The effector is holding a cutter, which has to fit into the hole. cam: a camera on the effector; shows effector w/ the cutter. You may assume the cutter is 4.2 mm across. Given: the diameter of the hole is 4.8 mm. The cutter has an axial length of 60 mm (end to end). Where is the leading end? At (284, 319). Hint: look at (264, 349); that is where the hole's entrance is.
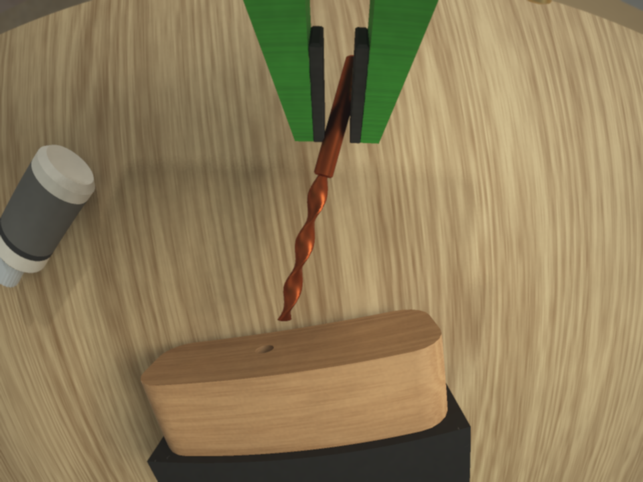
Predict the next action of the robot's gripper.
Tilt the cutter's tail end 25° left and 9° farther from the camera, pivoting on its leading end. Shift the cutter 6 mm left and 6 mm farther from the camera. Then slide it straight in.
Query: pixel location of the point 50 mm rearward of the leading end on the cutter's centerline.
(343, 101)
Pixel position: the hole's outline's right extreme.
(273, 347)
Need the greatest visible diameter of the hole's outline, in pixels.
19 px
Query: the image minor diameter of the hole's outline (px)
7 px
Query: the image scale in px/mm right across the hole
4.0
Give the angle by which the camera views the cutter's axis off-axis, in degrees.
67°
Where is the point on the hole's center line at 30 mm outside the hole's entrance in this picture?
(236, 231)
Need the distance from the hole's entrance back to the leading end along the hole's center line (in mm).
8 mm
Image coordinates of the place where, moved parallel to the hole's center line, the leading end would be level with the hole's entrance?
(292, 351)
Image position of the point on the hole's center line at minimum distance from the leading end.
(256, 318)
